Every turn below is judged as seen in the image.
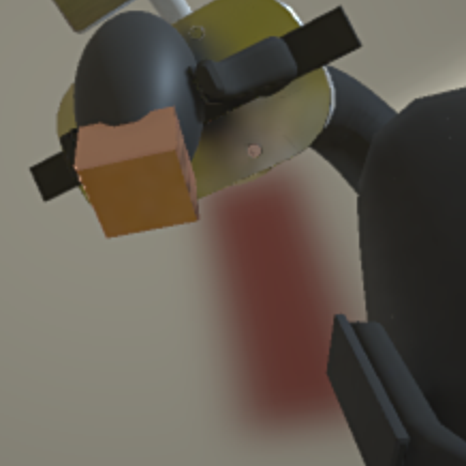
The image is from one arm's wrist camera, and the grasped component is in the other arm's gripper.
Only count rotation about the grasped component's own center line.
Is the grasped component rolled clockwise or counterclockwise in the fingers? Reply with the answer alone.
clockwise

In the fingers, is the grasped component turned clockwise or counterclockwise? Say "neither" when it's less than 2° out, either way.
clockwise
